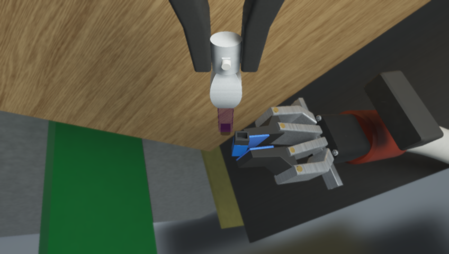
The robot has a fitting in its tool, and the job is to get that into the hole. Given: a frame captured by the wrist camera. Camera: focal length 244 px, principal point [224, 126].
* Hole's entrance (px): [242, 135]
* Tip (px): [225, 133]
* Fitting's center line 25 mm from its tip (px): [225, 113]
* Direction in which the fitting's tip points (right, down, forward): [0.00, 0.51, 0.86]
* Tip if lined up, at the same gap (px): [242, 135]
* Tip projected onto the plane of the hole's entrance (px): [225, 133]
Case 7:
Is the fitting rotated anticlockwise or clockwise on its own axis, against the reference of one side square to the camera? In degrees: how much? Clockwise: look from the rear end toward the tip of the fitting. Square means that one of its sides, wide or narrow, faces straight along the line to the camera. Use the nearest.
Can't tell exactly from this view: probably between 3° clockwise and 26° anticlockwise. I'd look again from closer, or from another side.
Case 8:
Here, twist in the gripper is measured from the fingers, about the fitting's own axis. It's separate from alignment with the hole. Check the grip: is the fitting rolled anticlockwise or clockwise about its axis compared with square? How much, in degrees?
Can't tell exactly from this view: probably between 17° clockwise and 12° anticlockwise. A closer look or another angle would help.
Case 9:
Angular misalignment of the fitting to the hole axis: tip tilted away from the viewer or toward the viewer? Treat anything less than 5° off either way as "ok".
ok
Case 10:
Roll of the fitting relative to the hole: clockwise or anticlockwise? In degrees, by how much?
Unclear from this view: probably between 8° clockwise and 20° anticlockwise. I'd look again from closer, or from another side.
